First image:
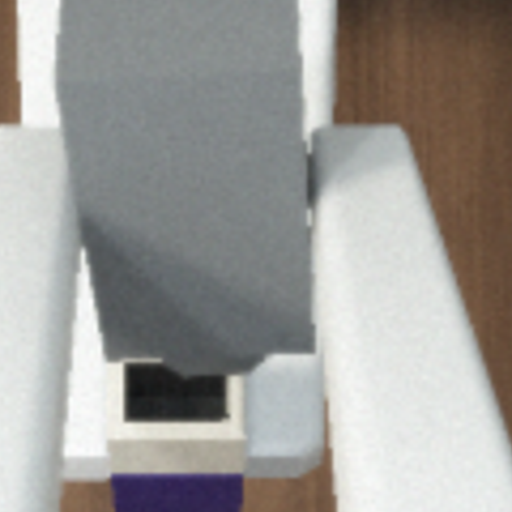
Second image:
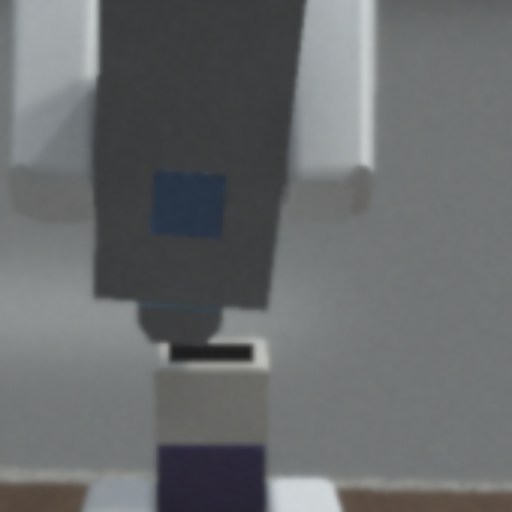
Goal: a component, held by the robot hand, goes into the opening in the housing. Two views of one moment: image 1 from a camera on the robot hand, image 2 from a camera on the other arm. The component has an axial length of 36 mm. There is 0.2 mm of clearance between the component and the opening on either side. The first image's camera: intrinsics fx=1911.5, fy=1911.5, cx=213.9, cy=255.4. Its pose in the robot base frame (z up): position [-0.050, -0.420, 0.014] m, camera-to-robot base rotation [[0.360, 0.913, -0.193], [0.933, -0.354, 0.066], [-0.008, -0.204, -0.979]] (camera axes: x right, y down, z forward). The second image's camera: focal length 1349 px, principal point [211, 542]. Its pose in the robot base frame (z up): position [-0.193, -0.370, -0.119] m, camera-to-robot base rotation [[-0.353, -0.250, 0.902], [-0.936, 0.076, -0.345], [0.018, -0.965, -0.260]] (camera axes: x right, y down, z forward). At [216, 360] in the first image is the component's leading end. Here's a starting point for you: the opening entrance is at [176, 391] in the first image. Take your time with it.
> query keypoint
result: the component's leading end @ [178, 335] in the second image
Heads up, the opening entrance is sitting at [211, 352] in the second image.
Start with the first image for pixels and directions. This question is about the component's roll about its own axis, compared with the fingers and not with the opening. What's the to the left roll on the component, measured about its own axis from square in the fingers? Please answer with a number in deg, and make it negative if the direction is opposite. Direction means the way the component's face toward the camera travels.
+1

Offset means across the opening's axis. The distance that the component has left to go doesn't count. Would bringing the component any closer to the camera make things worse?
No

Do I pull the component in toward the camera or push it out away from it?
Pull it in toward the camera, 1.6 mm.

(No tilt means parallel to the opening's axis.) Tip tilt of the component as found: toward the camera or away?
As found, the tip is tilted 14° toward the camera.

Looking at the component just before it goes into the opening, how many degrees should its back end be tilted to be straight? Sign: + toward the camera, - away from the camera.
+14°
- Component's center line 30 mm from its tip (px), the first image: [185, 81]
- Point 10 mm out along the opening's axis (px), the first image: [174, 337]
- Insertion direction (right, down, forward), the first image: [-0.01, 0.46, 0.89]
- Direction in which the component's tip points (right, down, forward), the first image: [0.07, 0.65, 0.75]
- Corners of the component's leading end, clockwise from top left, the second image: [152, 324], [205, 327], [204, 346], [150, 342]
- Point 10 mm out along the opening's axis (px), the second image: [211, 252]
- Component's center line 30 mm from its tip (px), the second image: [200, 26]
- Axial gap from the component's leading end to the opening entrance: 2.5 mm
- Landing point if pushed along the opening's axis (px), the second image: [178, 359]
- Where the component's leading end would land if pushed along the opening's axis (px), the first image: [216, 372]

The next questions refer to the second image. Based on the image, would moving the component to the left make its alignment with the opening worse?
Yes

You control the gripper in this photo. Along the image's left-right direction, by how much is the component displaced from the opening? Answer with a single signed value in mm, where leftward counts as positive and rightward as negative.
+3.2 mm

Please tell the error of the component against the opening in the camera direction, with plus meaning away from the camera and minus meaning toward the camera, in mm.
-1.5 mm

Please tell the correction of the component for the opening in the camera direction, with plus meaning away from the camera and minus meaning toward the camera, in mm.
+1.5 mm
